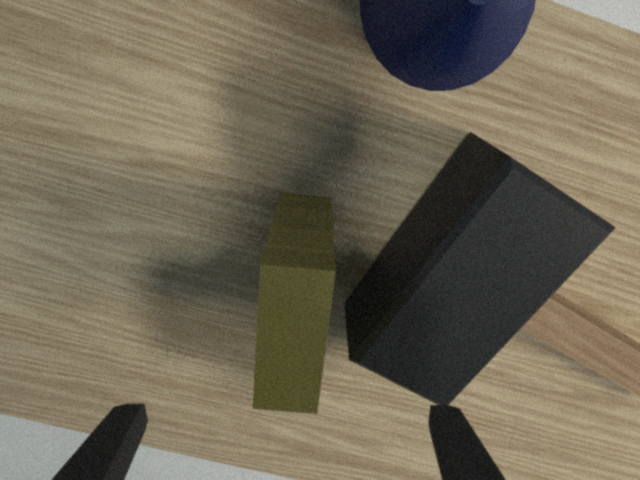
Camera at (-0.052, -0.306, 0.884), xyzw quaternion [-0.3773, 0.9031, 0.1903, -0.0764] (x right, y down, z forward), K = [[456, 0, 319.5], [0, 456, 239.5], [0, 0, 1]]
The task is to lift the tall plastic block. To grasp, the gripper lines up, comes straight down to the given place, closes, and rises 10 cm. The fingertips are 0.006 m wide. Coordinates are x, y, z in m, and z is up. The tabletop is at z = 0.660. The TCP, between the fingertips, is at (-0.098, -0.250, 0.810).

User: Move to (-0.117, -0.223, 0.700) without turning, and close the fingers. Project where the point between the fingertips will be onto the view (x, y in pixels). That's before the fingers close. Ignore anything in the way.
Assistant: (294, 288)

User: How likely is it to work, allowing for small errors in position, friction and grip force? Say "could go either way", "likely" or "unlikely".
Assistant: likely

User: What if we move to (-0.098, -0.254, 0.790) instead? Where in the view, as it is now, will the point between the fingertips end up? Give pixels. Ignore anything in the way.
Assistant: (305, 343)

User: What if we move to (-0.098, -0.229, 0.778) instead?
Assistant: (245, 367)

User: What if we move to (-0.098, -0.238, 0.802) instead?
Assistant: (254, 413)
